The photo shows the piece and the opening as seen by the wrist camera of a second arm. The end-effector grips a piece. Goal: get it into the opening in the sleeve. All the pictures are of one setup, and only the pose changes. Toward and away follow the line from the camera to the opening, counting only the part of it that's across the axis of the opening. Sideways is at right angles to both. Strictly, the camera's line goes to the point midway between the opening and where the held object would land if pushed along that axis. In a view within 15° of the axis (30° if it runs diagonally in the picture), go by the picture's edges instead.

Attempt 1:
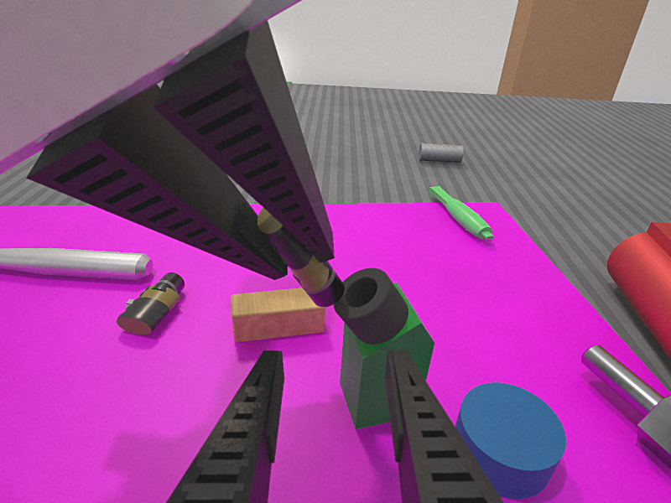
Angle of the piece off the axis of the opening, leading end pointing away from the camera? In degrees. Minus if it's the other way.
0
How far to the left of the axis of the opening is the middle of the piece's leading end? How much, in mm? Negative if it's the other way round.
+8.6
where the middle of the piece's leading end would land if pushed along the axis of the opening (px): [336, 302]
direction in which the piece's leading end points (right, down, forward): [0.45, 0.68, 0.58]

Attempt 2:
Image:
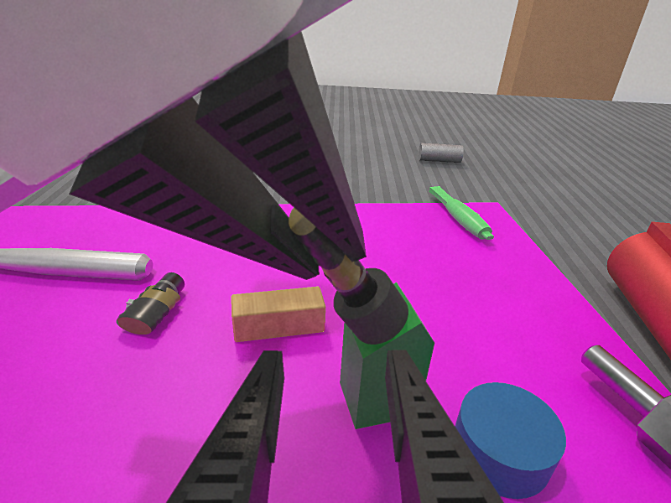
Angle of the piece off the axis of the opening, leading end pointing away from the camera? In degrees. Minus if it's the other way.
0
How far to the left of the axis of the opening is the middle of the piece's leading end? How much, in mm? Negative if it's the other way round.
0.0
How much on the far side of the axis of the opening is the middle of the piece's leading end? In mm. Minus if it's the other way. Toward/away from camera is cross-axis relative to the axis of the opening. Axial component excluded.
+0.1
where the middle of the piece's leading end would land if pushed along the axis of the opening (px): [360, 291]
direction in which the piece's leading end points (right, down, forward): [0.48, 0.65, 0.59]

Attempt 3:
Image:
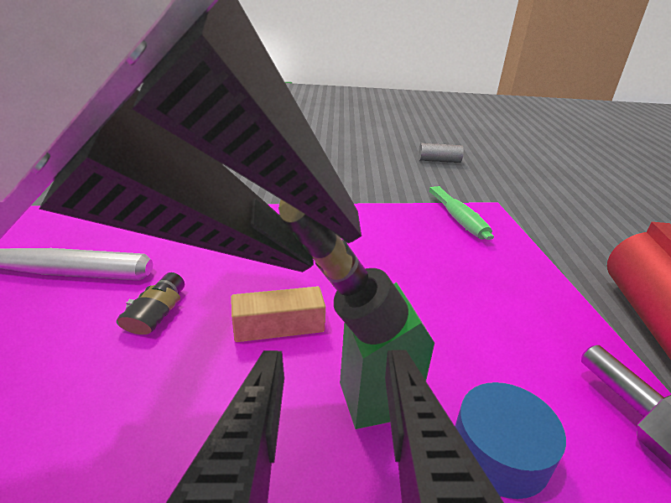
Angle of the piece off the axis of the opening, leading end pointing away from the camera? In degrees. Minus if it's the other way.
0
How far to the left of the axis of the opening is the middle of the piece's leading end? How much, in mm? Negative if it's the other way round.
0.0
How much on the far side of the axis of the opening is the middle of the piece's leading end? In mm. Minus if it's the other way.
0.0
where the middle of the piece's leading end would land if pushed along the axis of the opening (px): [360, 291]
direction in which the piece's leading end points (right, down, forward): [0.48, 0.65, 0.59]

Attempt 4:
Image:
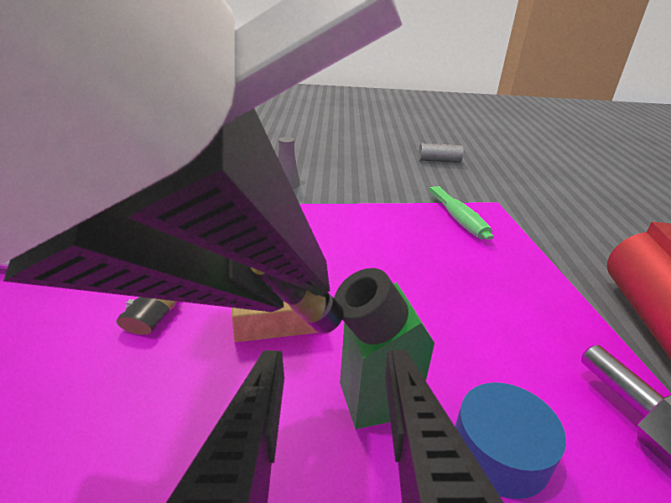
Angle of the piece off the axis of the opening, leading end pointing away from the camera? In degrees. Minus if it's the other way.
+2
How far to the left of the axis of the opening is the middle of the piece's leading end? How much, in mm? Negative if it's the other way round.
+13.8
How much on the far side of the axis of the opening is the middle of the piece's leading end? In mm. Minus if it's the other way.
-0.8
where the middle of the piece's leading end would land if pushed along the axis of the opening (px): [329, 319]
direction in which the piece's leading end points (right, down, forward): [0.51, 0.61, 0.61]

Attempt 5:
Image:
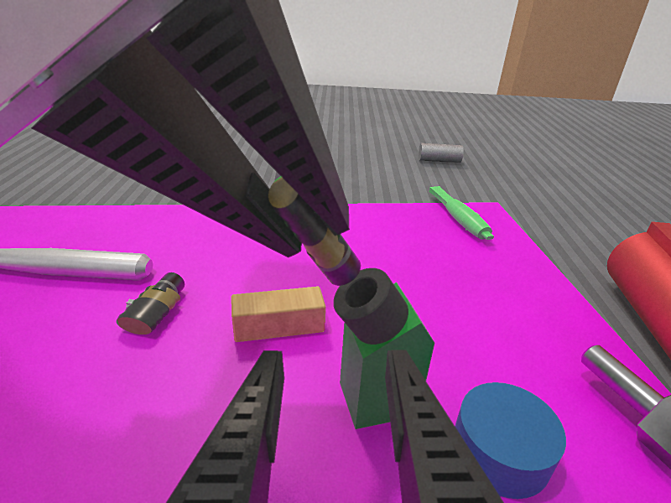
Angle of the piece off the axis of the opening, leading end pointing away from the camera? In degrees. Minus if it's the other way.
0
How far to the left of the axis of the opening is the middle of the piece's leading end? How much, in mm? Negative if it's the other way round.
-0.1
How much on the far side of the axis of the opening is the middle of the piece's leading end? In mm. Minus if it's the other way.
0.0
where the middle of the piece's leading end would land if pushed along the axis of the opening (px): [360, 291]
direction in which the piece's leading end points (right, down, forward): [0.48, 0.65, 0.59]

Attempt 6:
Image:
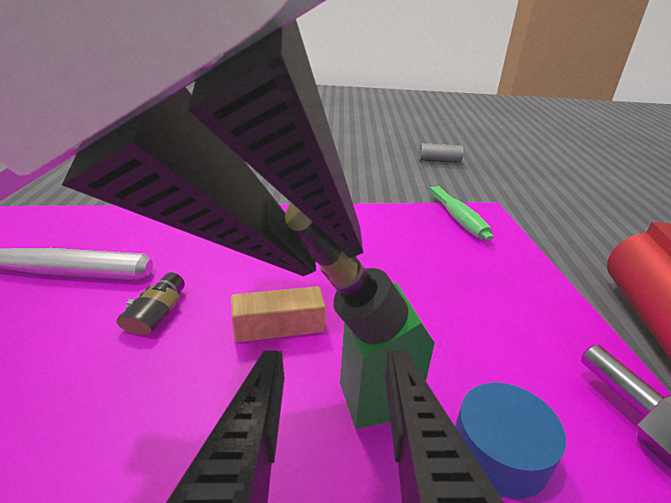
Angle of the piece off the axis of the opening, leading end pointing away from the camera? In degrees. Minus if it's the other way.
0
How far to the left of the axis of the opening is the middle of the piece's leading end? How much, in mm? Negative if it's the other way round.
0.0
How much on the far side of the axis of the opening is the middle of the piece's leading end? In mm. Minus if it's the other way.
0.0
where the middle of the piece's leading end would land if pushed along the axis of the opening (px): [360, 291]
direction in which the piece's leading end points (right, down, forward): [0.48, 0.65, 0.59]
